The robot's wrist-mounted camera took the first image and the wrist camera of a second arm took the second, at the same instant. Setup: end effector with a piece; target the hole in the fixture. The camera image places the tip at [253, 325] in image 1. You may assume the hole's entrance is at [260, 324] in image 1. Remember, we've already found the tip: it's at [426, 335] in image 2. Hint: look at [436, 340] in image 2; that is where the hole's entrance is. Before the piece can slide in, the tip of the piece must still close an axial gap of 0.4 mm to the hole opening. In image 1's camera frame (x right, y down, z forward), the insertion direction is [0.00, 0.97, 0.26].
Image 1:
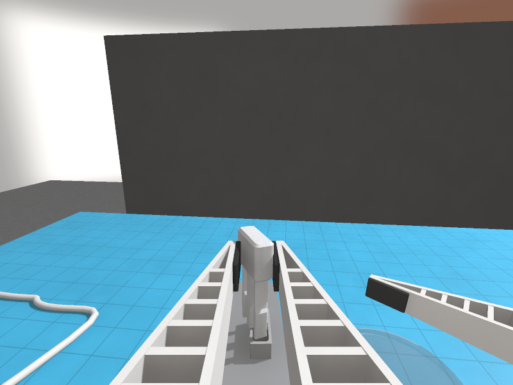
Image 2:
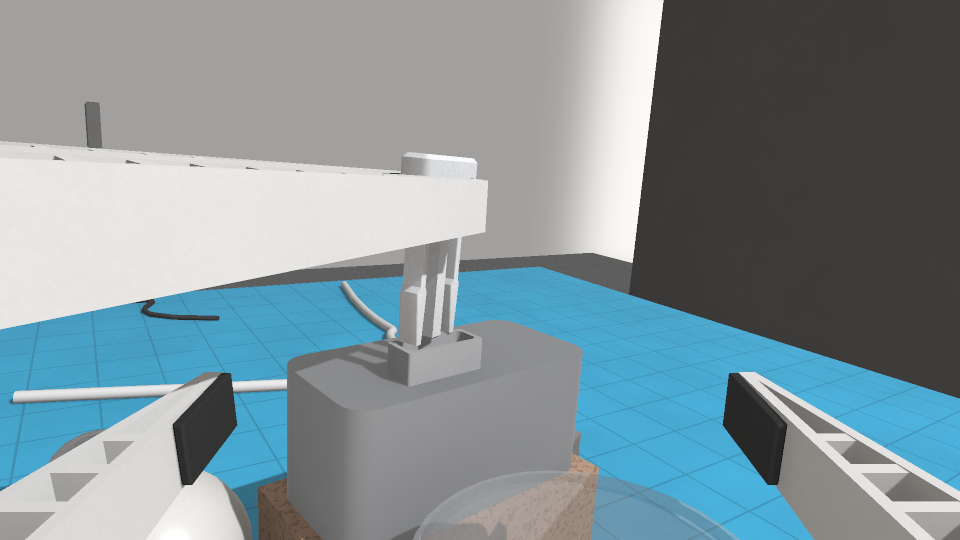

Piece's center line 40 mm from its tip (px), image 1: [254, 240]
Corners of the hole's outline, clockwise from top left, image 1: [252, 310], [266, 309], [269, 341], [252, 341]
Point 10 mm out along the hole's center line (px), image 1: [260, 305]
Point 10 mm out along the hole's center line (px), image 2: [438, 299]
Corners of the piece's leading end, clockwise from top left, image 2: [397, 340], [435, 326], [453, 331], [416, 346]
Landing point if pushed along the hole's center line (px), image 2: [426, 337]
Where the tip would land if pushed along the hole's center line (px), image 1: [253, 326]
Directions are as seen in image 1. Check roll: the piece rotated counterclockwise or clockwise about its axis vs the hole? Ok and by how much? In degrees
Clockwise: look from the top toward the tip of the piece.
Counterclockwise, 21°
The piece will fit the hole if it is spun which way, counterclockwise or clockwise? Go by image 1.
clockwise
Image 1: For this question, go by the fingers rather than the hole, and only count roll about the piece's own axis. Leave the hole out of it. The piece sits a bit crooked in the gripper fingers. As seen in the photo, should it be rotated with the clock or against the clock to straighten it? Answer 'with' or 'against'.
with
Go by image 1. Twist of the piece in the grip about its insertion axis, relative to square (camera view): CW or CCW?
CCW
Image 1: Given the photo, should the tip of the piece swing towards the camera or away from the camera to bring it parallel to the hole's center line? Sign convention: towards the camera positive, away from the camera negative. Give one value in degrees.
-2
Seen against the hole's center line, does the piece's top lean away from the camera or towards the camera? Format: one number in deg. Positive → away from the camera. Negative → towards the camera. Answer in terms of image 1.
+2
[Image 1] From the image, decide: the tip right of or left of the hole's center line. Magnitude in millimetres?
Left, 3 mm
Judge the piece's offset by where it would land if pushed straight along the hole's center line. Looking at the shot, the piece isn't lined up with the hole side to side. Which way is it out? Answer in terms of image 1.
Left
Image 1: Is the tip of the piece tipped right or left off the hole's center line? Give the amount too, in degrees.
0°
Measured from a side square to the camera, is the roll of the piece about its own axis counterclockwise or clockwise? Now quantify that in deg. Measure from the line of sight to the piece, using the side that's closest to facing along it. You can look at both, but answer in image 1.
Counterclockwise, 22°
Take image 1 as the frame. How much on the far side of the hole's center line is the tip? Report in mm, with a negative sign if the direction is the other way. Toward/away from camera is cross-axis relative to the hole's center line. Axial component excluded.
-1
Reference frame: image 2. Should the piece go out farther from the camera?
No
